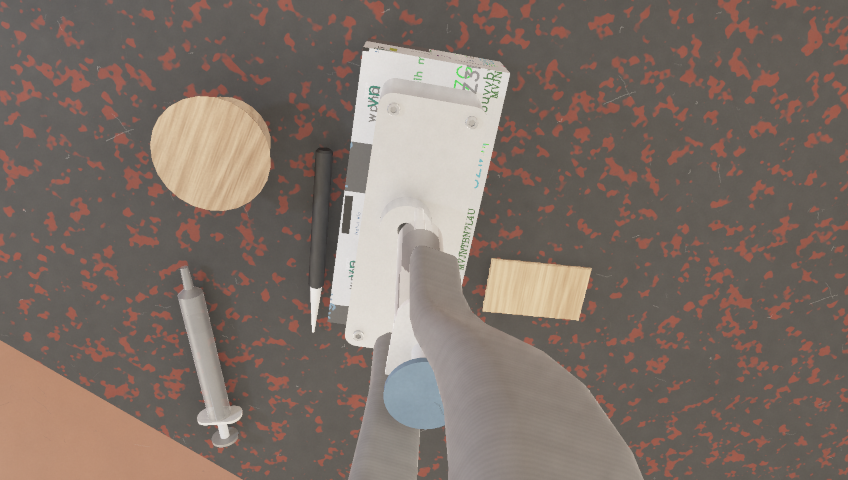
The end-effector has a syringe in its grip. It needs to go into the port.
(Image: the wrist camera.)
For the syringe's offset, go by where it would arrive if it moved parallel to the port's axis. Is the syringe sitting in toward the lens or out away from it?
in
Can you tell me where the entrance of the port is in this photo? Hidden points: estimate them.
(406, 230)
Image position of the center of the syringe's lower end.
(419, 211)
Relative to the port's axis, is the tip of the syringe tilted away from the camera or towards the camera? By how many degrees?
0 degrees
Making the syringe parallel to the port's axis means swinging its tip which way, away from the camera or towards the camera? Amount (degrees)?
0 degrees
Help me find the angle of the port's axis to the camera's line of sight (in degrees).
24
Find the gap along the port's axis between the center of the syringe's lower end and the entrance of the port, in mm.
6.6
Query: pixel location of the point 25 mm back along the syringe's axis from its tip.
(420, 242)
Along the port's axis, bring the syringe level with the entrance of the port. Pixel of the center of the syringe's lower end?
(419, 204)
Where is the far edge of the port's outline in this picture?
(406, 238)
